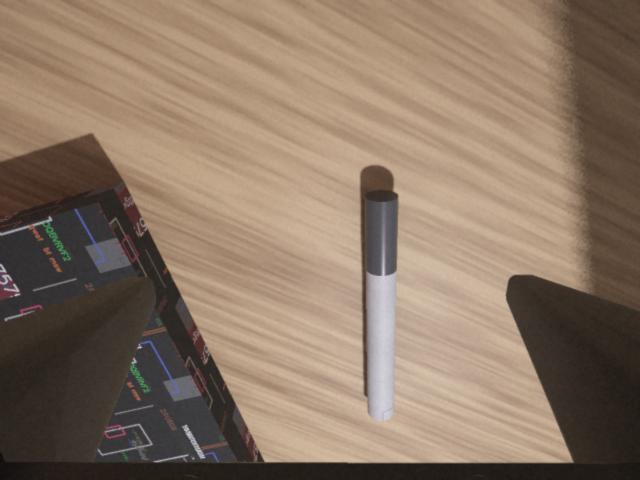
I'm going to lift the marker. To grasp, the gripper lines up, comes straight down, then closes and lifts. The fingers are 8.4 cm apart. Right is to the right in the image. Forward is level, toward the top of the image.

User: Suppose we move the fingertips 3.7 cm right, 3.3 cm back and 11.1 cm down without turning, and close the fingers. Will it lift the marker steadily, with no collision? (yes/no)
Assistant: no

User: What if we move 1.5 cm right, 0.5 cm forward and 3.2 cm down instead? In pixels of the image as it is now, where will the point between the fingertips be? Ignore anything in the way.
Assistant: [379, 218]

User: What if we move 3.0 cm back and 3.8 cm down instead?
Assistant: [329, 302]

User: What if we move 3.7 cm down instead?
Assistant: [329, 224]

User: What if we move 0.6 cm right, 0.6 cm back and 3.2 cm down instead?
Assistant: [348, 248]

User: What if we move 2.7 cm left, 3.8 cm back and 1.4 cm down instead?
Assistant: [238, 370]

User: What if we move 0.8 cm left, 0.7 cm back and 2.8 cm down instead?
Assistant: [302, 258]

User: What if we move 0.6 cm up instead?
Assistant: [329, 301]

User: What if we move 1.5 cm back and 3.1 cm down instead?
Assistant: [328, 275]
